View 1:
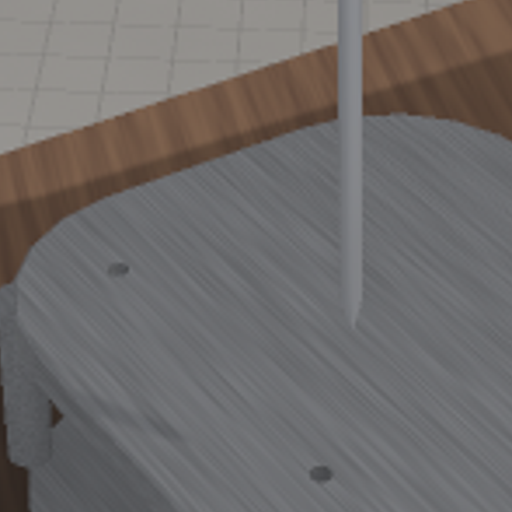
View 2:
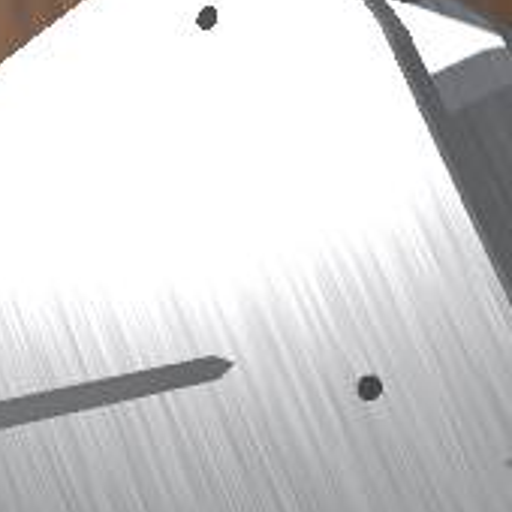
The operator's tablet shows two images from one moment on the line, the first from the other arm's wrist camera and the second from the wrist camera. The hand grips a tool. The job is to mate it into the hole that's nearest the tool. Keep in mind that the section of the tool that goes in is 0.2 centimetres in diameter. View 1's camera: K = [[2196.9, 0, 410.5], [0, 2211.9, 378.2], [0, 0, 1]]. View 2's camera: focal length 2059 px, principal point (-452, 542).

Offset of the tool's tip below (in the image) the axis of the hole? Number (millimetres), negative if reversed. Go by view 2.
-0.8
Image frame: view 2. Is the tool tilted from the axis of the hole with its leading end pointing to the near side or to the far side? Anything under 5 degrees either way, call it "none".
none
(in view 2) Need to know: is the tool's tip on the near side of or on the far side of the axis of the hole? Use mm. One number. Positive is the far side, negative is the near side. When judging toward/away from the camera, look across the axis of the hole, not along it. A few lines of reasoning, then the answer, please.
View 2: leading end at (232, 363), hole at (369, 387)
View 1: leading end at (351, 328), hole at (321, 473)
Let g be the gap along the axis, d the offset away from view 2's camera, and s the offset downward in view 2
s ≈ -0.8 mm
In view 2 it looks 10.5 mm out along the axis: 0.47 g + 0.88 d = 10.5
In view 1 it looks 13.0 mm out along the axis: 0.74 g + 0.03 d + 0.67 s = 13.0
Solving: g = 18.2 mm, d = 2.2 mm
Final answer: +2.2
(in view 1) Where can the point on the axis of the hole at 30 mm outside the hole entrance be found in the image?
(329, 214)
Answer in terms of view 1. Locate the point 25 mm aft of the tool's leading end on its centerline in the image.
(349, 65)
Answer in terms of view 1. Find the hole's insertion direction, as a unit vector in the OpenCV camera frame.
[-0.05, 0.77, 0.63]
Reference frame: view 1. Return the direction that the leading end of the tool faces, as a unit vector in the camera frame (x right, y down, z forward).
[-0.01, 0.87, 0.50]
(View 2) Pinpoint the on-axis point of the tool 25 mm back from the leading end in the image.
(52, 403)
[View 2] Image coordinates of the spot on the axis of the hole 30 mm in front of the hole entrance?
(174, 368)
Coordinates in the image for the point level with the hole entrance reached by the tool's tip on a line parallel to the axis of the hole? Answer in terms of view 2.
(346, 375)
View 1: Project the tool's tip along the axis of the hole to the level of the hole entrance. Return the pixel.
(345, 479)
